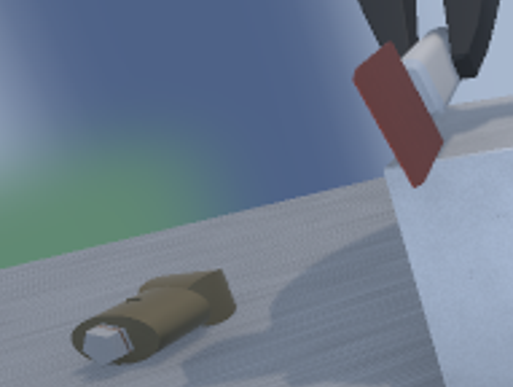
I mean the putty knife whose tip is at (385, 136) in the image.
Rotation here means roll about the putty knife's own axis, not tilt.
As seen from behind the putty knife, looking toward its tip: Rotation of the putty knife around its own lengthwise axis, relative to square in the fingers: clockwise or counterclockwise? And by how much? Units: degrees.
13.7 degrees clockwise
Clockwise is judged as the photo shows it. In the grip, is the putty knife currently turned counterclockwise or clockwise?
Counterclockwise
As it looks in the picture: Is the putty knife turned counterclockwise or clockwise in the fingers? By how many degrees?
13.7 degrees counterclockwise
